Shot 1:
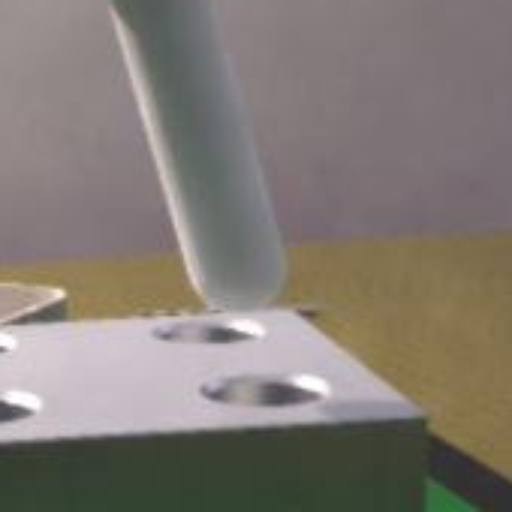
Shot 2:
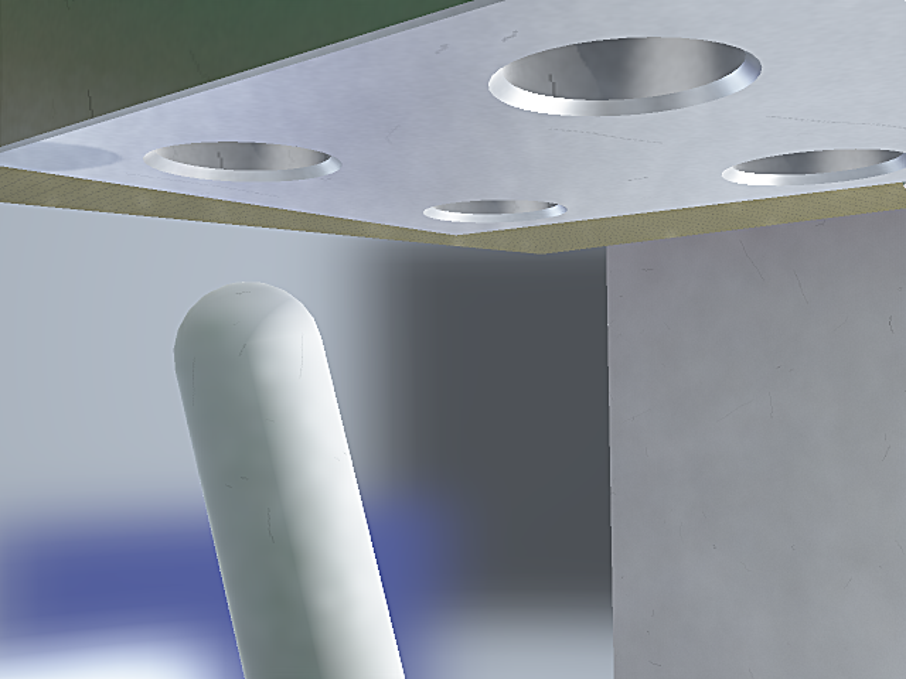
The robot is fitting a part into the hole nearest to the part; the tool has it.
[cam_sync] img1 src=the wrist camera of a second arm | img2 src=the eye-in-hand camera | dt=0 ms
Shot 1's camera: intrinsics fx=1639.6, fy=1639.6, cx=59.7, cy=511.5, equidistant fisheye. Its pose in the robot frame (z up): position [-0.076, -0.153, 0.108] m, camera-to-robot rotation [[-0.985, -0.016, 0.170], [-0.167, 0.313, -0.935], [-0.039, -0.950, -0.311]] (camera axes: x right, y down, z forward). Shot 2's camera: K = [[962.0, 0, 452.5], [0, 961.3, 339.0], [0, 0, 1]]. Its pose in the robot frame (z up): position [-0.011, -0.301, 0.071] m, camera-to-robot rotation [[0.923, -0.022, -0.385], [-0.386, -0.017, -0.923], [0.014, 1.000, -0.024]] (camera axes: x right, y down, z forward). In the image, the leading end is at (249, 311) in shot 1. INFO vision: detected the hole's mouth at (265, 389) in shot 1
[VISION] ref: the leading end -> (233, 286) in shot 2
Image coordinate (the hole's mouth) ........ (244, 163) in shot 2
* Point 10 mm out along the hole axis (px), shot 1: (264, 321)
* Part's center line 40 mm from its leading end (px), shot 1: (169, 30)
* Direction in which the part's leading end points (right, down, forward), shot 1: [0.29, 0.92, 0.25]
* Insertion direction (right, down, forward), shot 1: [0.04, 0.95, 0.31]
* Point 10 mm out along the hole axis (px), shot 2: (245, 266)
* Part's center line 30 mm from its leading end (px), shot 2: (309, 610)
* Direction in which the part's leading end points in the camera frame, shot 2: [-0.25, -0.96, 0.11]
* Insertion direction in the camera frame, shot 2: [-0.01, -1.00, 0.02]
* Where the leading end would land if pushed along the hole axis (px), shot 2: (232, 152)
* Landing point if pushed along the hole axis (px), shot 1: (250, 397)

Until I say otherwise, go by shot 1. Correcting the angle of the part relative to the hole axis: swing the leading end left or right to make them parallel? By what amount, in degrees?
Left, 15 deg

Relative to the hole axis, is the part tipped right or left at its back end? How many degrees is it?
Left, 15 deg

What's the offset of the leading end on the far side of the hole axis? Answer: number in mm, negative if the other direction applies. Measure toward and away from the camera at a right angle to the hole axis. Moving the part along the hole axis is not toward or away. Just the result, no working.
-4.5

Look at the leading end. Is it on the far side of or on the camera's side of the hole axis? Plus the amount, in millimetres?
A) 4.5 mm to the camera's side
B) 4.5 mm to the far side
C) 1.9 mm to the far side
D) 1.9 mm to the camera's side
A

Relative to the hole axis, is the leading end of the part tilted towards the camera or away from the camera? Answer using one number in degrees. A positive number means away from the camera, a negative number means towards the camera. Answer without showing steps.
-1
